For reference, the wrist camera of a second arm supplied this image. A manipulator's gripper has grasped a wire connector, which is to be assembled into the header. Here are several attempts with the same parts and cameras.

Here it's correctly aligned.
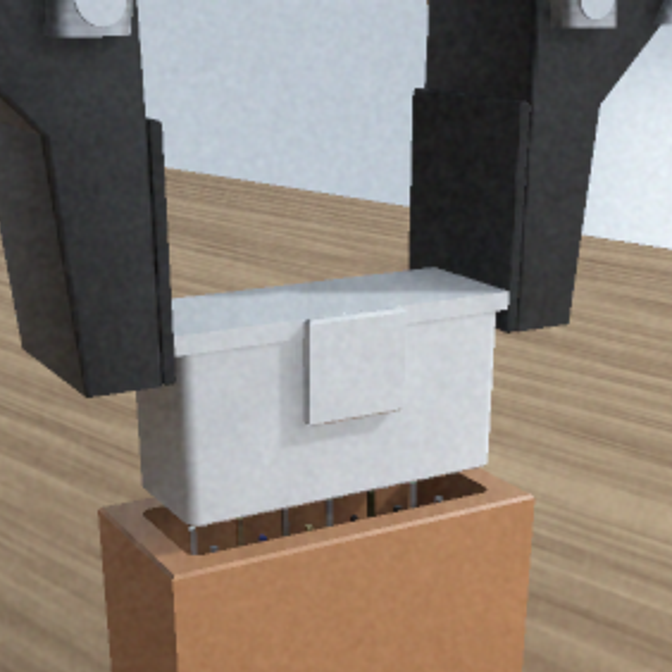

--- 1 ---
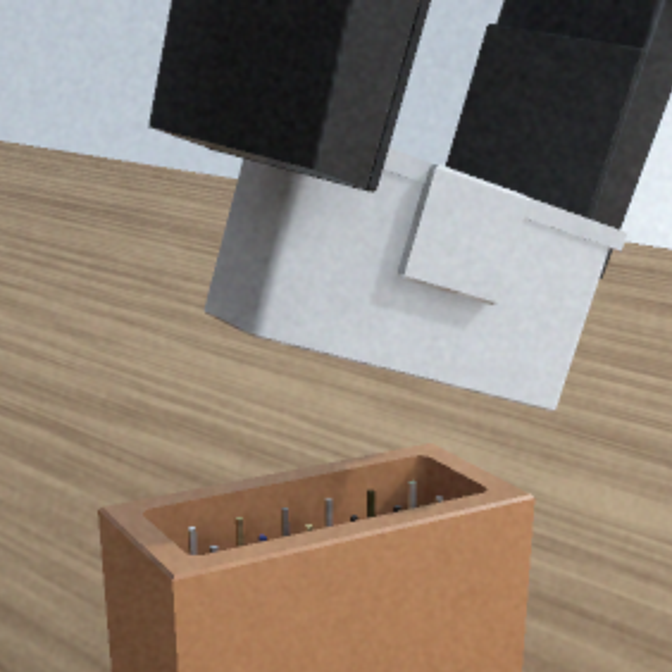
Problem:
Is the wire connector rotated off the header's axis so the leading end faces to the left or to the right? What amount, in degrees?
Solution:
left, 16 deg
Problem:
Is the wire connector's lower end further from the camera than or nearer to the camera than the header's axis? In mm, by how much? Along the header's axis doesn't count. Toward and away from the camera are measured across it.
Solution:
nearer, 3.0 mm
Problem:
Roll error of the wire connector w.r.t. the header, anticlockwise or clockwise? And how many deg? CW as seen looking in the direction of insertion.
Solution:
clockwise, 4 deg
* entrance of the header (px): (319, 500)
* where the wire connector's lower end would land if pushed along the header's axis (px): (381, 510)
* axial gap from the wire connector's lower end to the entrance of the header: 17.3 mm

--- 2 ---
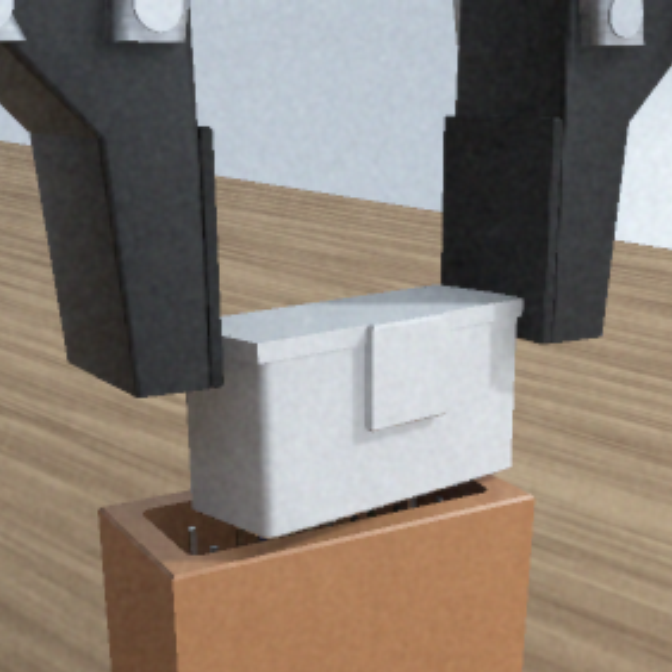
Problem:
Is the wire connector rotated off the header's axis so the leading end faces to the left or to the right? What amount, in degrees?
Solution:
right, 1 deg
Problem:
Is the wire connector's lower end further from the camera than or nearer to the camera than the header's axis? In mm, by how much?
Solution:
further, 0.9 mm
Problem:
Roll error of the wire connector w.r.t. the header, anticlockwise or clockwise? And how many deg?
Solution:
anticlockwise, 12 deg
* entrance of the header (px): (319, 500)
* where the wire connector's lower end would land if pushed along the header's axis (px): (358, 498)
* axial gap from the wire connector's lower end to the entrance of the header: 1.3 mm
